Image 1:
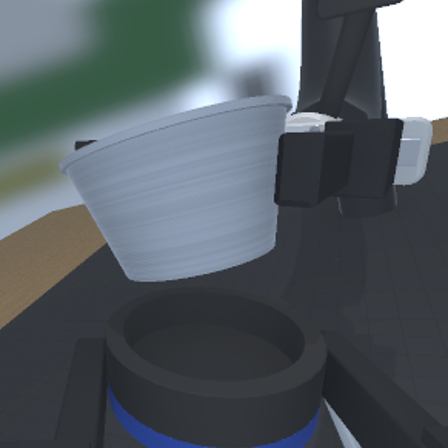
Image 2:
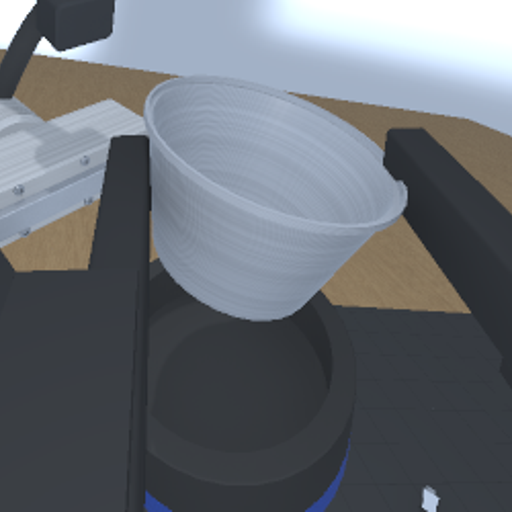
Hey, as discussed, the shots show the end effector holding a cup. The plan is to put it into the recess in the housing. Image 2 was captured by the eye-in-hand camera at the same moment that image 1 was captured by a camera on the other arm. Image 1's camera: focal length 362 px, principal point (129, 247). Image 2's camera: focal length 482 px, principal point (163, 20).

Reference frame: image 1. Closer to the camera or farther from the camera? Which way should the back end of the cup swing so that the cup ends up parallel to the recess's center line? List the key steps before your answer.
If it were straight, the cup would be seen about 72° from end-on
It's seen about 79° from end-on
Its back end leans 79 - 72 = 7° farther from the camera, so its leading end points closer to the camera
Answer: Closer
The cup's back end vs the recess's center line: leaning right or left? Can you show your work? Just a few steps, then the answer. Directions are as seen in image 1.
Leading end at (197, 258)
30 mm back along its center line: (176, 166)
If it were straight, that would be at (199, 163)
The difference has a component of 24.1 px left
At about 3.29 px/mm, that's 24.1 / 3.29 = 7.3 mm
Its back end leans asin(7.3 / 30) = 14° that way, so its leading end points right
Answer: Left
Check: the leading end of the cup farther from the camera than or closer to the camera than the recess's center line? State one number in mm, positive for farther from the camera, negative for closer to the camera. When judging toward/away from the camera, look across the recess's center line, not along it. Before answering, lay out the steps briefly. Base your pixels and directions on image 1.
Image 1: leading end at (197, 258), recess at (209, 326)
Image 2: leading end at (230, 248), recess at (224, 334)
Let g be the gap along the axis, d the offset away from image 1's camera, and s the offset to the right in image 1
s ≈ -4.5 mm
In image 1 it looks 21.4 mm out along the axis: 0.88 g + 0.47 d + 0.01 s = 21.4
In image 2 it looks 21.4 mm out along the axis: 0.64 g - 0.63 d - 0.44 s = 21.4
Solving: g = 26.5 mm, d = -3.9 mm
Answer: -3.9
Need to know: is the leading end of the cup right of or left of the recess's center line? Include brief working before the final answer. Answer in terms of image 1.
Leading end at (197, 258), recess at (209, 326)
Gap along the axis ≈ 26.5 mm
Pushed straight in, it lands at (196, 331)
Its miss has a component of 13.1 px left
Scale that way ≈ 2.93 px/mm
Offset = 13.1 / 2.93 = 4.5 mm
Answer: Left
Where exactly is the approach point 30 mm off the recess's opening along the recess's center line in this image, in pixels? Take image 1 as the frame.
(212, 244)
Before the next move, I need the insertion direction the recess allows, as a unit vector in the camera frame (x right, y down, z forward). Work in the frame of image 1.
[0.03, 0.96, 0.28]
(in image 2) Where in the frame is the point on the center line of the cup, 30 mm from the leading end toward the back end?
(261, 160)
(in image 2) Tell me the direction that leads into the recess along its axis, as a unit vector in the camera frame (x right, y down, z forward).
[0.02, 0.95, 0.30]
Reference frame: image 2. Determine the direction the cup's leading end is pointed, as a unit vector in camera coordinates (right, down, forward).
[-0.24, 0.93, 0.28]
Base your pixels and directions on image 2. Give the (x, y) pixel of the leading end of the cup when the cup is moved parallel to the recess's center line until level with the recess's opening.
(229, 317)
